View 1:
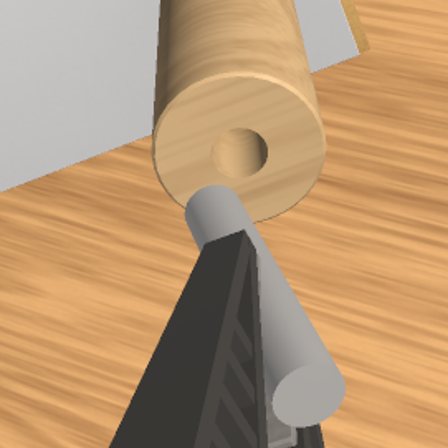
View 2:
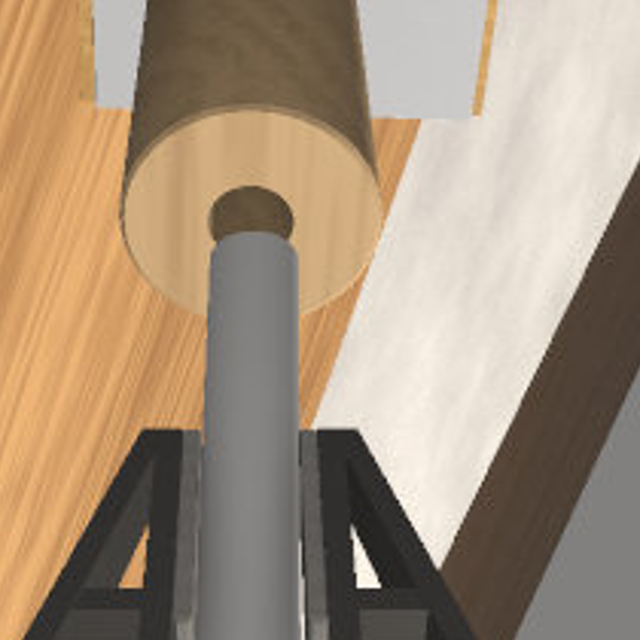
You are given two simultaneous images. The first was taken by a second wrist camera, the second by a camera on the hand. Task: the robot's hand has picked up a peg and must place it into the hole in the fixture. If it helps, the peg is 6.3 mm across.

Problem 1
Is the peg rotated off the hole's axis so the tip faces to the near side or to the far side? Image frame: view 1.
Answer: Far side
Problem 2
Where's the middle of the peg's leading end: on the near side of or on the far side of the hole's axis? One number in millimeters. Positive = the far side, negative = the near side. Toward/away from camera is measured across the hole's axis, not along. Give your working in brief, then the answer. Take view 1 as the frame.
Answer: View 1: tip at (212, 210), hole at (239, 153)
View 2: tip at (254, 261), hole at (250, 222)
Let g be the gap along the axis, d the offset away from view 1's camera, and s the offset to the right in view 1
s ≈ -3.4 mm
In view 1 it looks 6.0 mm out along the axis: 0.5 g + 0.87 d + 0.02 s = 6.0
In view 2 it looks 2.7 mm out along the axis: 0.55 g - 0.3 d + 0.78 s = 2.7
Solving: g = 10.3 mm, d = 1.1 mm
Answer: 1.1
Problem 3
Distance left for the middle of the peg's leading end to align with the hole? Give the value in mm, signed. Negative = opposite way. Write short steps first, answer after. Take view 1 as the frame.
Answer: Tip at (212, 210), hole at (239, 153)
Gap along the axis ≈ 10.3 mm
Pushed straight in, it lands at (211, 162)
Its miss has a component of 29.0 px left
Scale that way ≈ 8.55 px/mm
Offset = 29.0 / 8.55 = 3.4 mm
Answer: -3.4
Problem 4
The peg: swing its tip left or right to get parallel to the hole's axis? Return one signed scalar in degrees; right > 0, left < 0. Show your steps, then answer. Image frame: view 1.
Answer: Tip at (212, 210)
30 mm back along its center line: (298, 375)
If it were straight, that would be at (220, 407)
The difference has a component of 79.5 px right
At about 11.96 px/mm, that's 79.5 / 11.96 = 6.6 mm
Its rear end leans asin(6.6 / 30) = 13° that way, so its tip points left
Answer: 13
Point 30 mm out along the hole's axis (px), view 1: (253, 316)
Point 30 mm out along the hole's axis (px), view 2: (249, 490)
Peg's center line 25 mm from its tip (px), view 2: (248, 570)
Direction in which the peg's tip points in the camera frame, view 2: [0.02, -0.77, 0.64]
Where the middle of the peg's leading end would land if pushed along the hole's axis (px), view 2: (254, 183)
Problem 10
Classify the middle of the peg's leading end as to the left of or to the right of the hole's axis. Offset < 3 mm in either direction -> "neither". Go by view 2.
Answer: neither
